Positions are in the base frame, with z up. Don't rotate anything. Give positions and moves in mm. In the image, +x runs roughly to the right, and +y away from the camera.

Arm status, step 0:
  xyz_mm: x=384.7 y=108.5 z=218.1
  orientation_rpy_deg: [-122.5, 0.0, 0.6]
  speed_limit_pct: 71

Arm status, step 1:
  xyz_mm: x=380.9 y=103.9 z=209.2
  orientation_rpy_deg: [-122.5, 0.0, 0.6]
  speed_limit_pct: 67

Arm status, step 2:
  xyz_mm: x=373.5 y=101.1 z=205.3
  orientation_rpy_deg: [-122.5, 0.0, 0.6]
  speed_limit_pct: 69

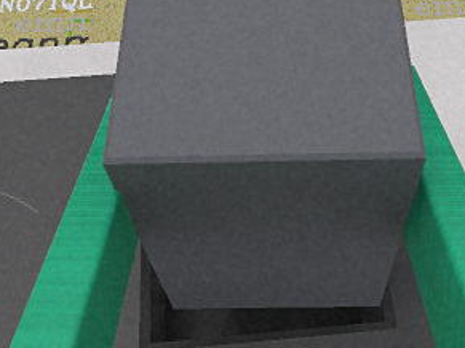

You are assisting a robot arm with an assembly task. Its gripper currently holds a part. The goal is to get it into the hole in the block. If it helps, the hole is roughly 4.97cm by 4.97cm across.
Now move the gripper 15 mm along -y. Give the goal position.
x=373.5 y=86.1 z=205.3
